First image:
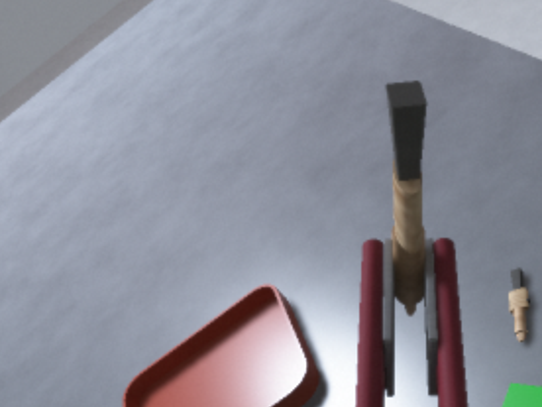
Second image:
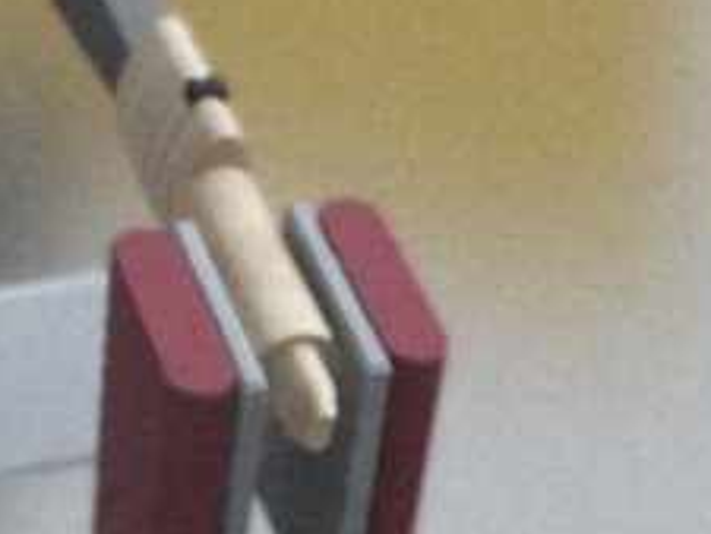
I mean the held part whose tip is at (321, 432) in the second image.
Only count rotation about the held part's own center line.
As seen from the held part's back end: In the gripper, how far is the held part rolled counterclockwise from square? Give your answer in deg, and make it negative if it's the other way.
+9
